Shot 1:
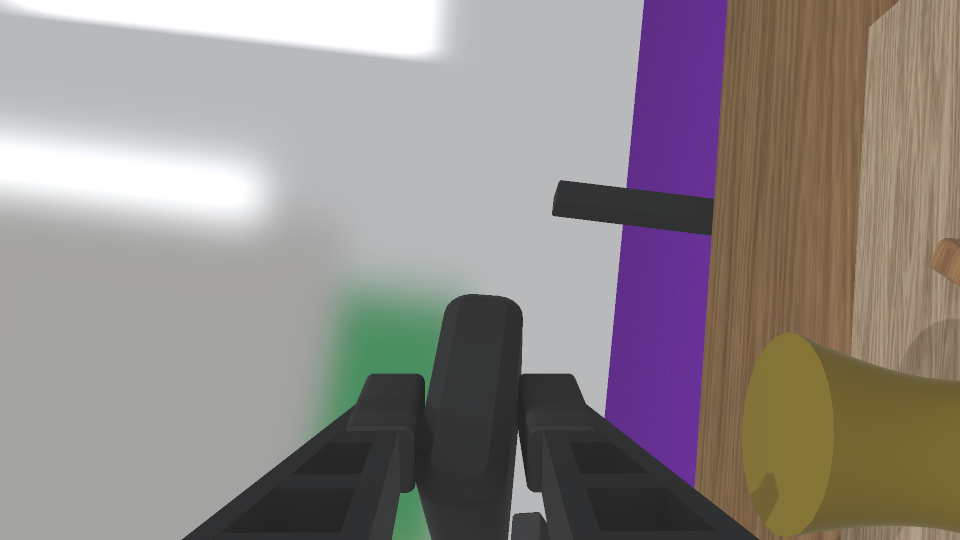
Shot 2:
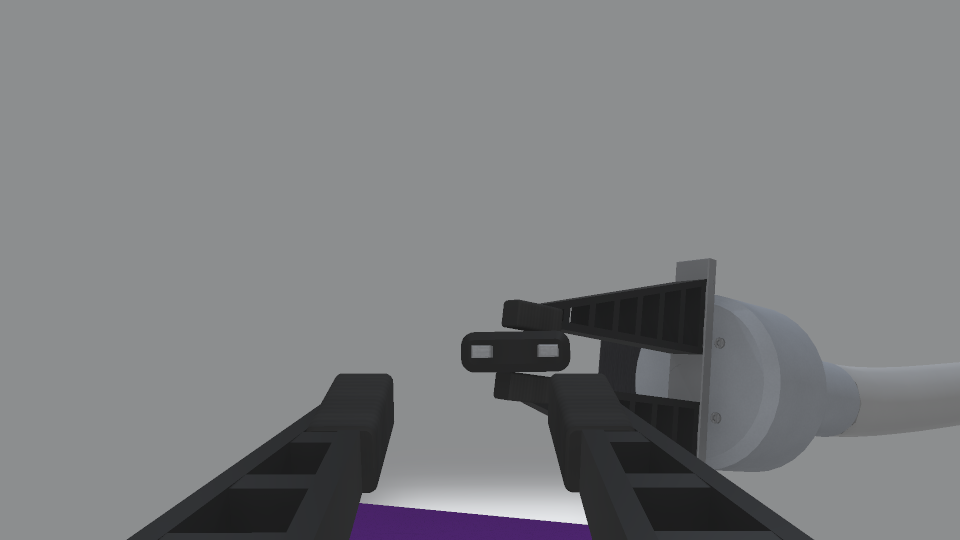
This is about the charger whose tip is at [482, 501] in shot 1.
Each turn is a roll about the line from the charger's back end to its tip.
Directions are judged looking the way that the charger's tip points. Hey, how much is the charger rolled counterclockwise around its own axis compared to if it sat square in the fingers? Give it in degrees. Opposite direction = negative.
-8

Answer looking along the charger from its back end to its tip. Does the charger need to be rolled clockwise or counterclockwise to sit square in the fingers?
Counterclockwise

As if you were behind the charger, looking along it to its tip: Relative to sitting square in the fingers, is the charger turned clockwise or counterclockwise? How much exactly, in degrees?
Clockwise, 8°

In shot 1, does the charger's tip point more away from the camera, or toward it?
Away

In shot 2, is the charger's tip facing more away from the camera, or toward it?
Toward
